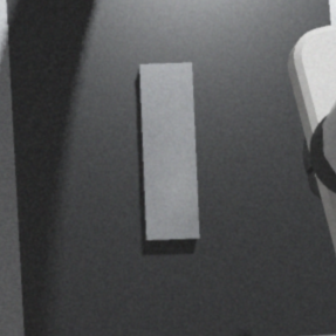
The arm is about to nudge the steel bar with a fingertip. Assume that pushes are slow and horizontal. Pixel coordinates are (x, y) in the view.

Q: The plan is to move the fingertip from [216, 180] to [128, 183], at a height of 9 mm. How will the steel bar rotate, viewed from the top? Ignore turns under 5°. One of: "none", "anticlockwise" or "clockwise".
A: clockwise
